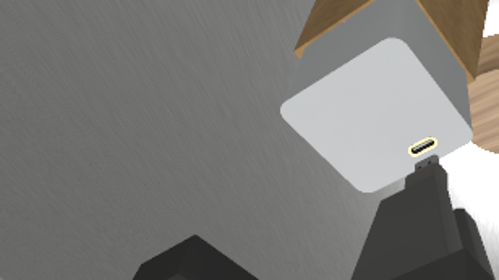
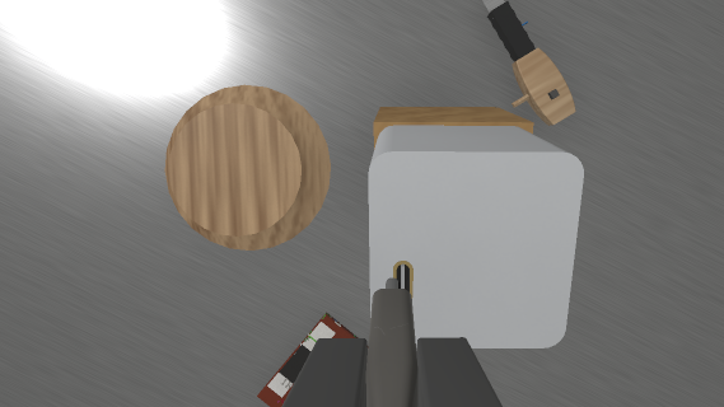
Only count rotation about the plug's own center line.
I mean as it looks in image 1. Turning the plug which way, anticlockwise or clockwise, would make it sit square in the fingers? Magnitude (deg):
0°
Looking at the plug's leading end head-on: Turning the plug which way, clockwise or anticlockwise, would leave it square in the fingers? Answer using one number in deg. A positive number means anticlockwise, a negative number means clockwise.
0
